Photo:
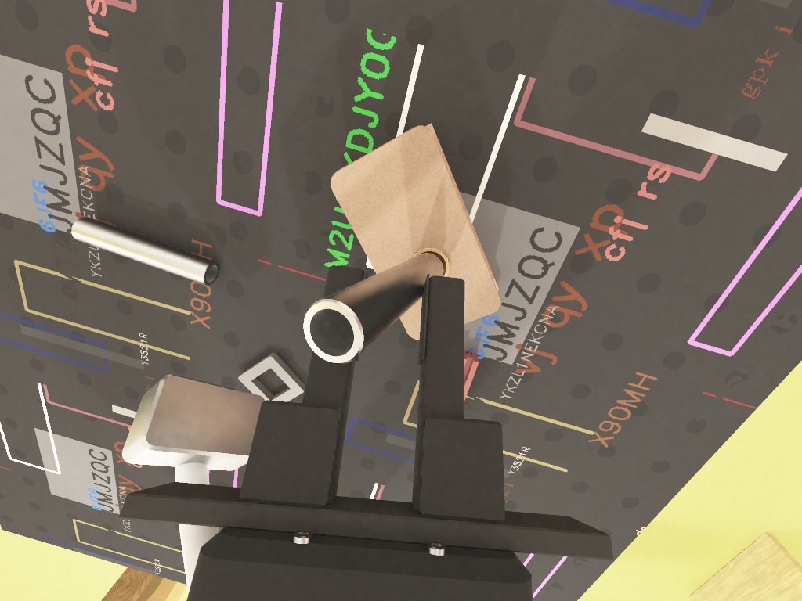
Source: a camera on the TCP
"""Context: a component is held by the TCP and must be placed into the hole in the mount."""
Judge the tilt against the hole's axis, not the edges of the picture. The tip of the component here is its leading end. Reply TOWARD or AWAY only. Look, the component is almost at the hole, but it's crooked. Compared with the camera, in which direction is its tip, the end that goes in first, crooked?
AWAY
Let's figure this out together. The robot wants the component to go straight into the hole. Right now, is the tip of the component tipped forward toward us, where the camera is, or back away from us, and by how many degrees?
Back away from us, 5 degrees.
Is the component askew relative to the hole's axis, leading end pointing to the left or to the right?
right
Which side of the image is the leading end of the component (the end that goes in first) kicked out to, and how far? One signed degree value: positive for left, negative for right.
-14°
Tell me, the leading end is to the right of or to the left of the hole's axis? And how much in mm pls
1 mm left
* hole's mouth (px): (429, 267)
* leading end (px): (426, 269)
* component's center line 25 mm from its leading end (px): (412, 279)
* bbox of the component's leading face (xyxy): [410, 253, 443, 286]
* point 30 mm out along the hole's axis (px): (427, 286)
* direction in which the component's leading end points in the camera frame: [0.33, -0.26, 0.91]
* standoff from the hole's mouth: 5 mm
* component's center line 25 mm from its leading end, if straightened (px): (424, 286)
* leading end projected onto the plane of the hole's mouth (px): (427, 267)
